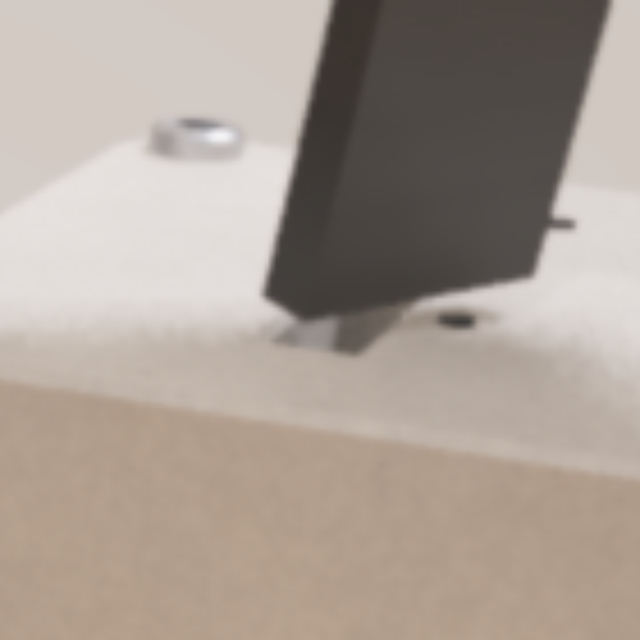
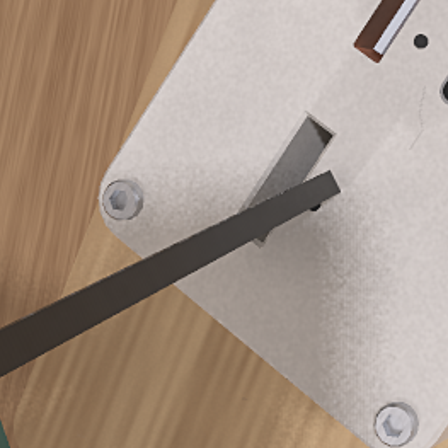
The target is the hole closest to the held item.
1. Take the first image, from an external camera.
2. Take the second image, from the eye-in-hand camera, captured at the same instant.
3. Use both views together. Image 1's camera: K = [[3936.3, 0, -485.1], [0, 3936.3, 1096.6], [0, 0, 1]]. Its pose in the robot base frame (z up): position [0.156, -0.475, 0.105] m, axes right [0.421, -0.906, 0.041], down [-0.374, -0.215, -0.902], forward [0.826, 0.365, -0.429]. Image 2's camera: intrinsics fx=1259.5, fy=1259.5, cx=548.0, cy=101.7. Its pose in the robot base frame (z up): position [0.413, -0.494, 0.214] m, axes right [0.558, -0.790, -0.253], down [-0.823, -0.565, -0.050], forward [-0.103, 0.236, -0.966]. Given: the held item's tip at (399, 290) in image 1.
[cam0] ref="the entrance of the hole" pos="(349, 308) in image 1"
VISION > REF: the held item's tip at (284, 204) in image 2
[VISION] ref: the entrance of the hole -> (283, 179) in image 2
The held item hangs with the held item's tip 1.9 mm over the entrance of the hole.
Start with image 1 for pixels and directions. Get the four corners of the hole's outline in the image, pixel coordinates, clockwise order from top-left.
(260, 339), (347, 268), (432, 280), (351, 352)
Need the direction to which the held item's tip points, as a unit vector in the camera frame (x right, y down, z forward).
[-0.11, 0.81, 0.58]
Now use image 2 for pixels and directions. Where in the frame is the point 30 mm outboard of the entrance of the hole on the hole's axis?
(165, 181)
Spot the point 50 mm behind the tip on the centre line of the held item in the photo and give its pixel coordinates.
(76, 311)
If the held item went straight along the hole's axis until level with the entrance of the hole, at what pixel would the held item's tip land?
(290, 204)
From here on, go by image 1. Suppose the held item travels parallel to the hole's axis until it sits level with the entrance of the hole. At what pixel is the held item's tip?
(394, 325)
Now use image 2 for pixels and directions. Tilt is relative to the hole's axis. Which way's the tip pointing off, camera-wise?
Away from the camera.
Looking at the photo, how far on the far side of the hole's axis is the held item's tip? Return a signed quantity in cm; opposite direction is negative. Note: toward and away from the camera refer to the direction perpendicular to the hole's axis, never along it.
-0.11
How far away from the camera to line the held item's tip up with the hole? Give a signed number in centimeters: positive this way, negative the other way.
+0.11
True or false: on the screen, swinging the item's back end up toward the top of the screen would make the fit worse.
False
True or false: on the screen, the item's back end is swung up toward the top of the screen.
False
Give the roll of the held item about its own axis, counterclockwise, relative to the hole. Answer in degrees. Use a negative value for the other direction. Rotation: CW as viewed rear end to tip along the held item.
-31
